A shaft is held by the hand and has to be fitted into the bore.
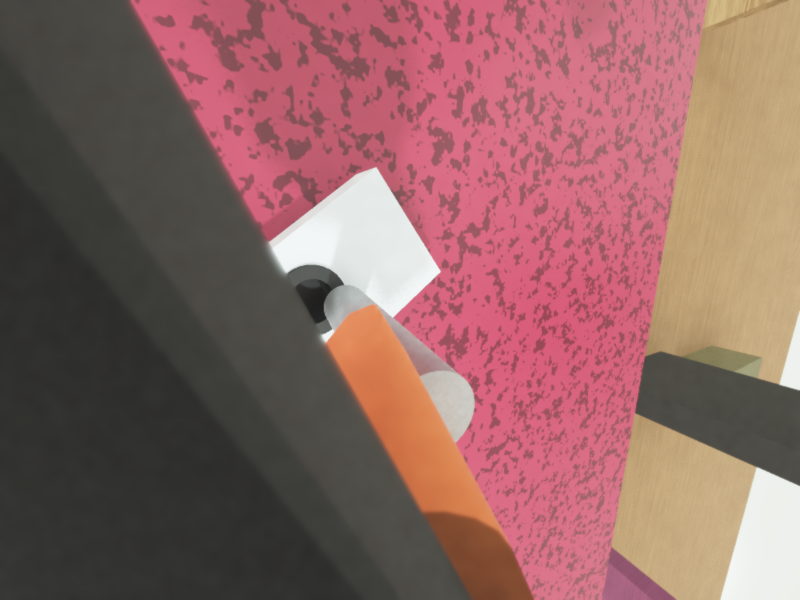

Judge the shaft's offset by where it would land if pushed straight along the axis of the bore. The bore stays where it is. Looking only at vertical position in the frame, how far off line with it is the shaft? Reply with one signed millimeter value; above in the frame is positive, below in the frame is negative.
-2.3 mm

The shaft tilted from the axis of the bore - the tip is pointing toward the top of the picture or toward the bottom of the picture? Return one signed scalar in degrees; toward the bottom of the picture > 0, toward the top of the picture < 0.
-2

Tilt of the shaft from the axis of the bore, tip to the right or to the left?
right

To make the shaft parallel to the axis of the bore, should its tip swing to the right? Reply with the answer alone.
no

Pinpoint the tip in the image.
(346, 306)

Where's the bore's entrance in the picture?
(312, 302)

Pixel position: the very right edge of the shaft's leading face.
(367, 304)

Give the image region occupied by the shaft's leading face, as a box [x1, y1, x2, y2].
[323, 285, 367, 327]

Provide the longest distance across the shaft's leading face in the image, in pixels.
44

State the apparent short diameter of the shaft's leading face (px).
41

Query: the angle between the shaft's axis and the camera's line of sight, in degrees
19

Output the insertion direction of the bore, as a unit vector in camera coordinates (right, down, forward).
[-0.48, -0.19, 0.86]

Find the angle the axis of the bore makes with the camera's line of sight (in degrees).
18

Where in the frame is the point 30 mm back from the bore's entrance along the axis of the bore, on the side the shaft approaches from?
(336, 320)

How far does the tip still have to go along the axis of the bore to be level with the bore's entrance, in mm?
4.7 mm

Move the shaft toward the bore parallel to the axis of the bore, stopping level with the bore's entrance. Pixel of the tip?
(342, 304)
